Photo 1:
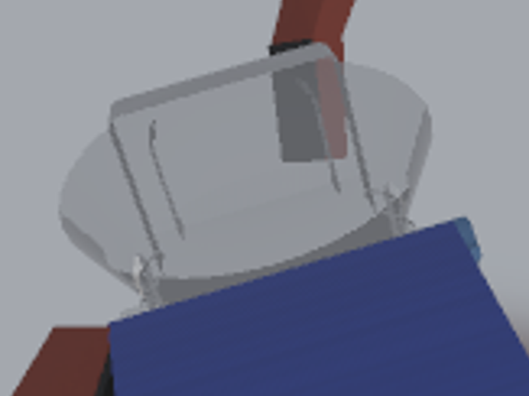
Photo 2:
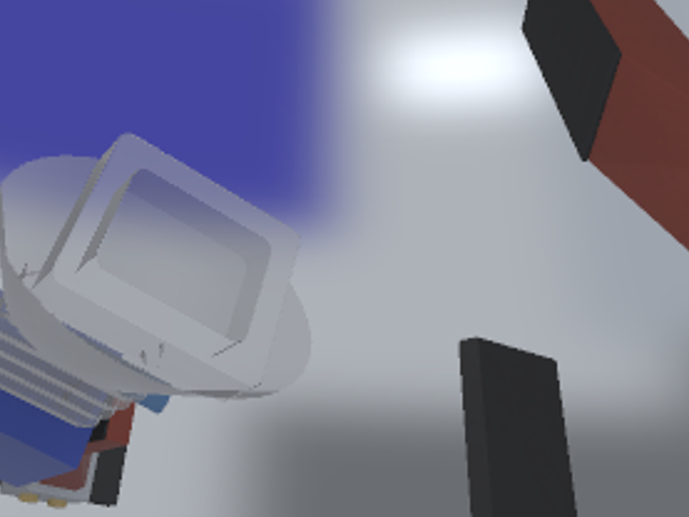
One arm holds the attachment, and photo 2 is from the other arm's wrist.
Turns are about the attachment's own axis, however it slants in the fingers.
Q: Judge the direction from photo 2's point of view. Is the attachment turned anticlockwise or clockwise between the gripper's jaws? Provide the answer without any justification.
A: Clockwise
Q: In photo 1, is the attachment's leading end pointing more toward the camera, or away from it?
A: Away
